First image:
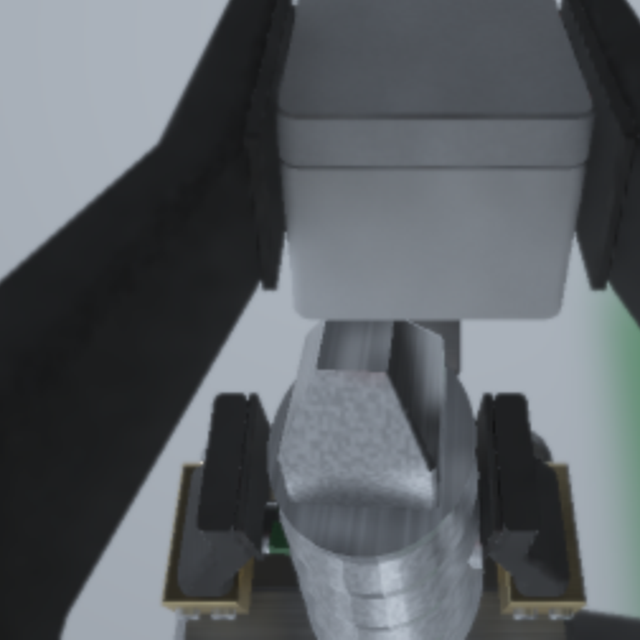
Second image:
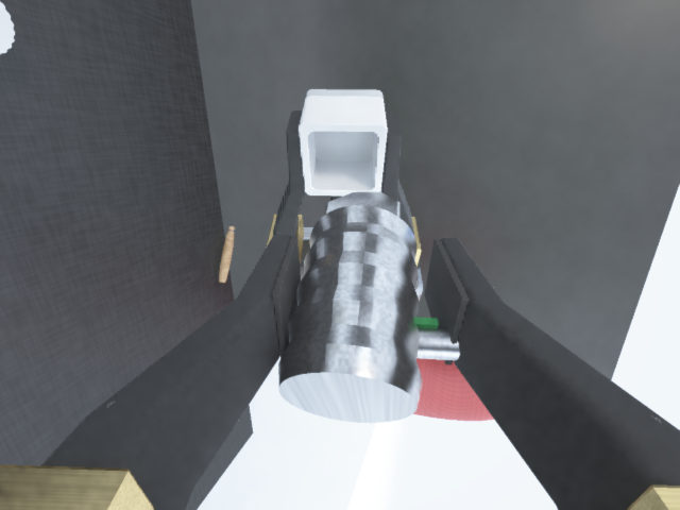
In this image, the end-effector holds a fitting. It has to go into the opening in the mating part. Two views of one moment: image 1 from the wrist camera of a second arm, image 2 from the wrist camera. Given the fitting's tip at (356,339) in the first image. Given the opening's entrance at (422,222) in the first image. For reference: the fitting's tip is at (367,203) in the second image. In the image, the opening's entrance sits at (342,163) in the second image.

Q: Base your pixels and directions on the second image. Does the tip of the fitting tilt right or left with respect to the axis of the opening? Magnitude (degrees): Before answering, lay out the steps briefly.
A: Tip at (367,203)
50 mm back along its center line: (354,327)
If it were straight, that would be at (371,326)
The difference has a component of 17.1 px left
At about 3.84 px/mm, that's 17.1 / 3.84 = 4.5 mm
Its back end leans asin(4.5 / 50) = 5° that way, so its tip points right
Final answer: Right, 5 degrees
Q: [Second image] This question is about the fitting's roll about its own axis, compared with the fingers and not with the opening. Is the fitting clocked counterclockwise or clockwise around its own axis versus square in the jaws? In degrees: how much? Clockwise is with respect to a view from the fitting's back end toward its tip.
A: Counterclockwise, 6 degrees
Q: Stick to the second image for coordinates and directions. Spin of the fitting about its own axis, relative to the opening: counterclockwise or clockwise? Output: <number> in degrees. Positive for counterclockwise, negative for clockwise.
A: 6
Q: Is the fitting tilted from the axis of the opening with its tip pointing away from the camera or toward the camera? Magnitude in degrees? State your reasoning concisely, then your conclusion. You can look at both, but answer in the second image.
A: Tip at (367,203)
50 mm back along its center line: (354,327)
If it were straight, that would be at (371,326)
The difference has a component of 1.8 px away from the camera
At about 1.92 px/mm, that's 1.8 / 1.92 = 0.9 mm
Its back end leans asin(0.9 / 50) = 1° that way, so its tip points toward the camera
Final answer: Toward, 1 degree
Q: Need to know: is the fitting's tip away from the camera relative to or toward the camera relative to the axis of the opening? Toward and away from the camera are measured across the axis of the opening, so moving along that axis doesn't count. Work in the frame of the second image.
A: Away
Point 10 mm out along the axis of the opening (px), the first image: (421,273)
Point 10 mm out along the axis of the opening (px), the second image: (342,178)
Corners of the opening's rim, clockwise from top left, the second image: (306,131), (378,132), (373,191), (311,190)
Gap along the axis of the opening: 20.6 mm
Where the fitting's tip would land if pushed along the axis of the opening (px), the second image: (366,170)
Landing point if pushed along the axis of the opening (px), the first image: (353,238)
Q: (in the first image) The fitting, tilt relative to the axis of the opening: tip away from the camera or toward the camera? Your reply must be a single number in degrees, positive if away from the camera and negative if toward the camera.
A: 1
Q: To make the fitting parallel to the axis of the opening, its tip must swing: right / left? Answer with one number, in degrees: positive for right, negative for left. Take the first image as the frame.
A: 5
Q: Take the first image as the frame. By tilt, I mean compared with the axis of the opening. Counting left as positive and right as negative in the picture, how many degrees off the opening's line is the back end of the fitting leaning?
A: -5°
